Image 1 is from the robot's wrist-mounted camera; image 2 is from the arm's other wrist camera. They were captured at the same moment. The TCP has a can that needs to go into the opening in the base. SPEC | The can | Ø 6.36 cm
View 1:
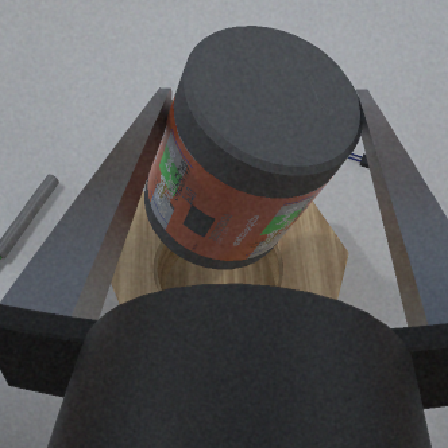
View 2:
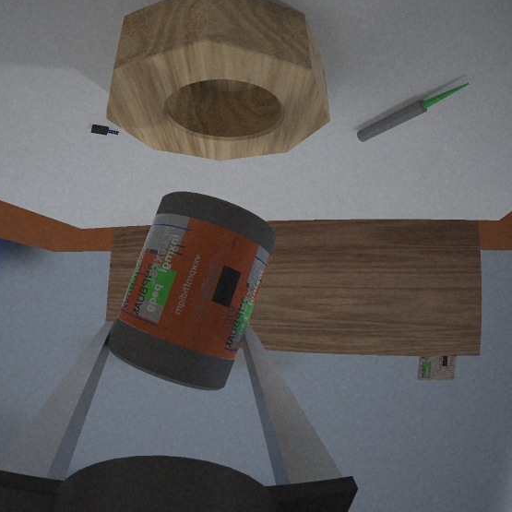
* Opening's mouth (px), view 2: [224, 114]
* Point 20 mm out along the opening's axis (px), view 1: [216, 252]
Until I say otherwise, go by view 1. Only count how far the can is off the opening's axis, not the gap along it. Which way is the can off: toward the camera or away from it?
Away from the camera, 6 mm.
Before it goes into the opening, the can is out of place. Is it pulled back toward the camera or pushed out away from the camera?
Pushed out
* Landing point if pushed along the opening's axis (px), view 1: [218, 257]
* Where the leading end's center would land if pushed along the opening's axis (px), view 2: [223, 119]
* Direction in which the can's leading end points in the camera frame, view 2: [0.34, -0.93, 0.11]
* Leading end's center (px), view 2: [219, 216]
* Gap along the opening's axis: 59 mm
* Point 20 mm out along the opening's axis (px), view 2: [223, 145]
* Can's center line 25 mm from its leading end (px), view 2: [204, 260]
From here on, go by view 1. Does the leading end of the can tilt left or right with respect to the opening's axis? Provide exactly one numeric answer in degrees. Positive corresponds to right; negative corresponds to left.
-16
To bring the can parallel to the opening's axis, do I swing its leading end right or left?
Right
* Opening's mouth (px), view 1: [218, 266]
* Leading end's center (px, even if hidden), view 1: [214, 205]
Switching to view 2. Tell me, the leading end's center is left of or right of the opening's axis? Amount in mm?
0 mm
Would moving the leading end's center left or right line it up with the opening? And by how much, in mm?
0 mm
